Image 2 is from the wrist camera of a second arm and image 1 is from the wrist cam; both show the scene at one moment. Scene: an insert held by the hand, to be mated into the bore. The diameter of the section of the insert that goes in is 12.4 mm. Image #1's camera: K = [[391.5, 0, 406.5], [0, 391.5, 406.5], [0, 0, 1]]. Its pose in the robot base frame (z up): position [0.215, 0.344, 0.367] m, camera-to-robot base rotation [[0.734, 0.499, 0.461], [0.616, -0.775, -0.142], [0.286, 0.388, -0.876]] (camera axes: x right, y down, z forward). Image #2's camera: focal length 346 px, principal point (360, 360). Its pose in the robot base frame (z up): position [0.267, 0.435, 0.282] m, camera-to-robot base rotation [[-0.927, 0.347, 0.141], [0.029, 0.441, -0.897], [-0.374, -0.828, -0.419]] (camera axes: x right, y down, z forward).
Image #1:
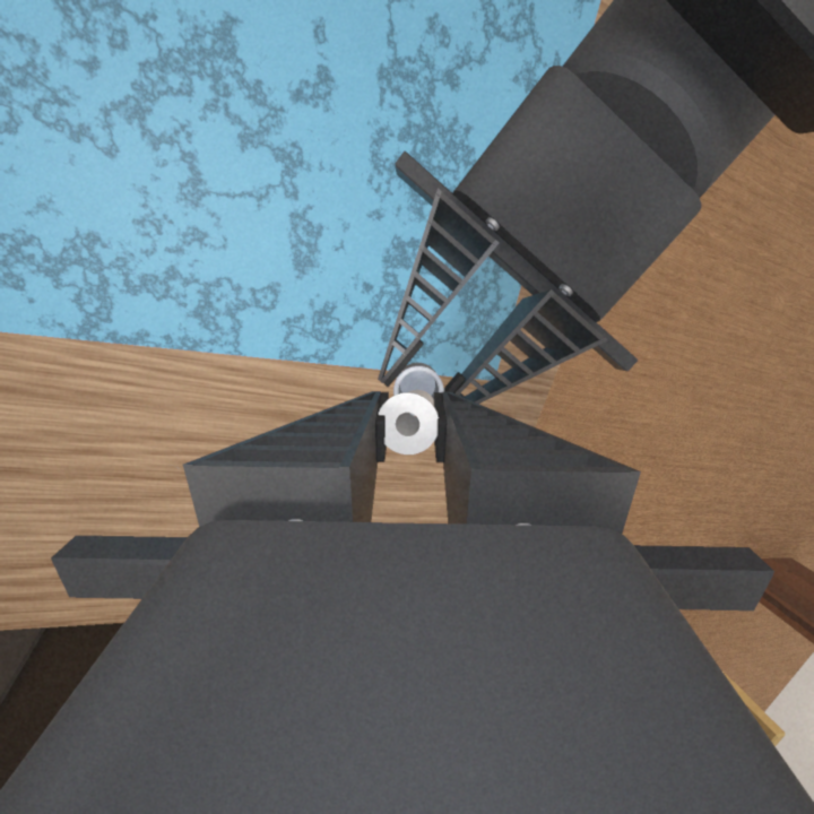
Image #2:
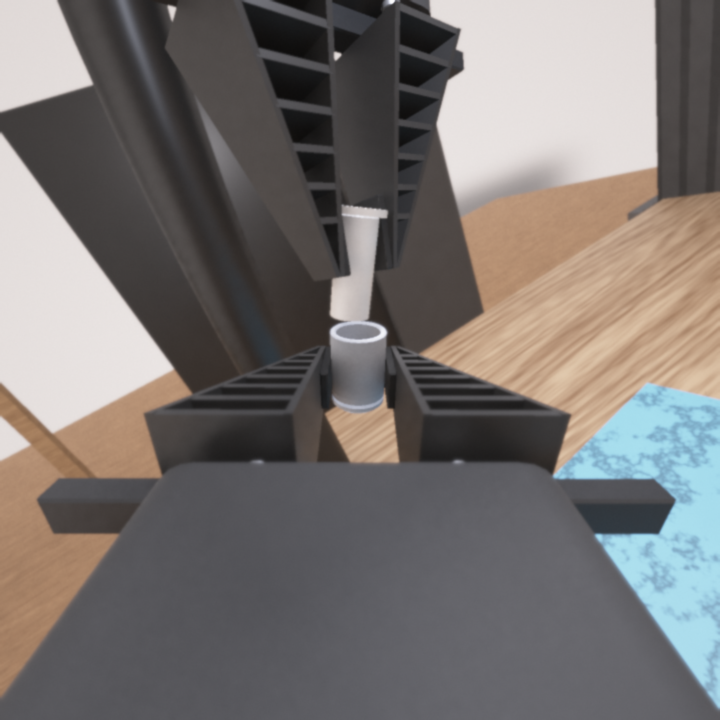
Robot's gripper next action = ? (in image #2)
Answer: Tilt the insert's back end 5.3° left and 2.1° to the near side, pivoting on its tip. Move the insert 3 mm right and 4 mm to the near side. Then push it straight in.
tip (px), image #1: (417, 407)
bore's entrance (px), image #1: (418, 391)
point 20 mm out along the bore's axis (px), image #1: (419, 400)
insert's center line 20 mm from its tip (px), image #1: (412, 416)
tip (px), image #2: (349, 315)
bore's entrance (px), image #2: (358, 330)
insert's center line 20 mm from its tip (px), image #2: (355, 252)
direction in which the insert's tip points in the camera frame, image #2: [-0.10, 0.91, 0.40]
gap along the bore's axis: 4 mm
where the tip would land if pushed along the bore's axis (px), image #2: (349, 325)
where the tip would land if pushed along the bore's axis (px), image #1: (417, 405)
